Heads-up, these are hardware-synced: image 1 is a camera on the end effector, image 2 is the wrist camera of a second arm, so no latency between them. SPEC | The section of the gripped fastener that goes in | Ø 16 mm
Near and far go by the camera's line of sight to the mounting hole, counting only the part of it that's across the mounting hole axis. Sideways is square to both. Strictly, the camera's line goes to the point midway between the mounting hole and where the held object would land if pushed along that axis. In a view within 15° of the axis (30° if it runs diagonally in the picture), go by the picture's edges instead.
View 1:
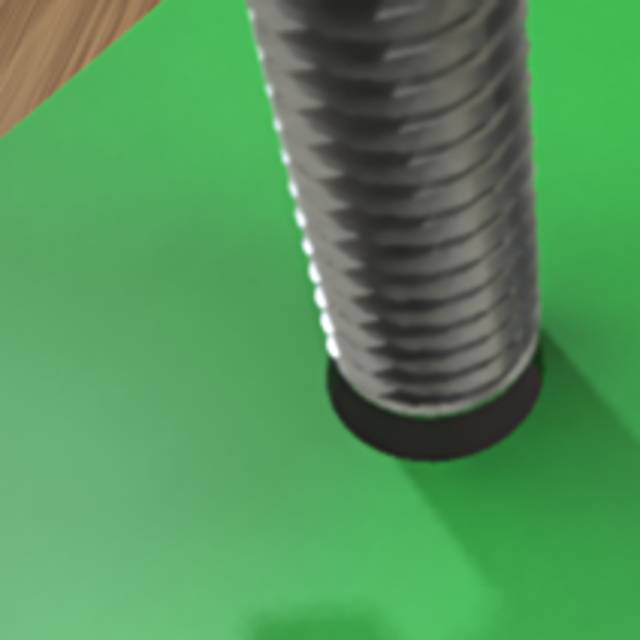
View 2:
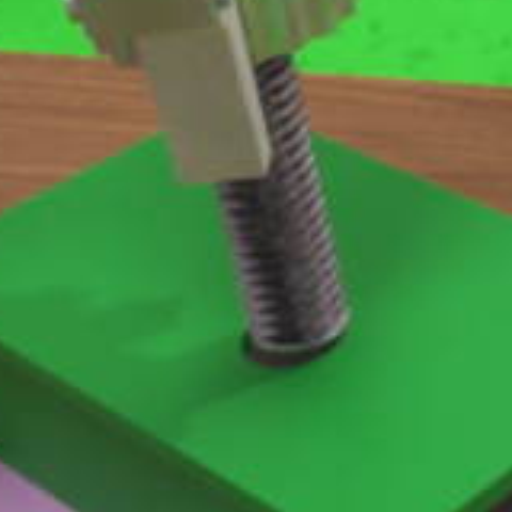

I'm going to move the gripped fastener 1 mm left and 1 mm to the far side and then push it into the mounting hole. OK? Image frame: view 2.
Not yet. Tilt the gripped fastener's tail end 2 degrees to the near side, pivoting on its tip. Then make that move, and push it straight in.
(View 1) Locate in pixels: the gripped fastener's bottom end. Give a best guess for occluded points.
(436, 335)
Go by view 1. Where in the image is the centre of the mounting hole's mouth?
(434, 370)
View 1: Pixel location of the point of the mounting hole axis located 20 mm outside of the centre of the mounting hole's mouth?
(417, 172)
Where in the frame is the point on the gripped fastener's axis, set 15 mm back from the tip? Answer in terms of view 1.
(414, 188)
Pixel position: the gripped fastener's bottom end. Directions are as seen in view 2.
(300, 326)
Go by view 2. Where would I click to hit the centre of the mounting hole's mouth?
(293, 336)
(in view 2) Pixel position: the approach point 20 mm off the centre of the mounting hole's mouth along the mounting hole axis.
(267, 233)
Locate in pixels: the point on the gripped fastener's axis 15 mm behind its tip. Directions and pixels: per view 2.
(282, 247)
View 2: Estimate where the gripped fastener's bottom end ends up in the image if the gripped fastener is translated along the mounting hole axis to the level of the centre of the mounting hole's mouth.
(302, 336)
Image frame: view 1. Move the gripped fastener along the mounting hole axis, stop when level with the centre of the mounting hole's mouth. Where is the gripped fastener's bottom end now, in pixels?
(437, 352)
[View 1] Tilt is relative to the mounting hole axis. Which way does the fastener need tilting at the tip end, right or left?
Left
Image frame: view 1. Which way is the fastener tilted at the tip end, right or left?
Right
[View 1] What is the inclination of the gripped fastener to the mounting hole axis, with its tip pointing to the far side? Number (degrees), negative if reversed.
0
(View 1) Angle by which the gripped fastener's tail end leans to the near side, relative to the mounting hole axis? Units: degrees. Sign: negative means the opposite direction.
0
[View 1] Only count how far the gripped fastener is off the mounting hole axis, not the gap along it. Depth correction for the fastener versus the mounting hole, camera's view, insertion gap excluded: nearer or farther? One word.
nearer
